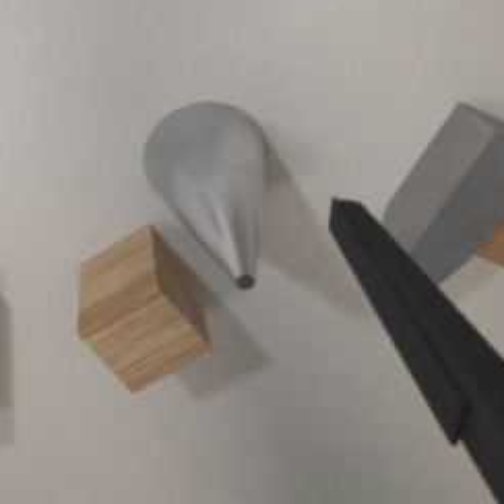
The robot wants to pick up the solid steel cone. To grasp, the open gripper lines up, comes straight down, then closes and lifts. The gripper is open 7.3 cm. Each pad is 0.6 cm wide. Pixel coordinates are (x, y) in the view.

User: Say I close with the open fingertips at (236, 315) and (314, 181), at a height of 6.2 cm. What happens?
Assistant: The fingers miss it, and close on air.
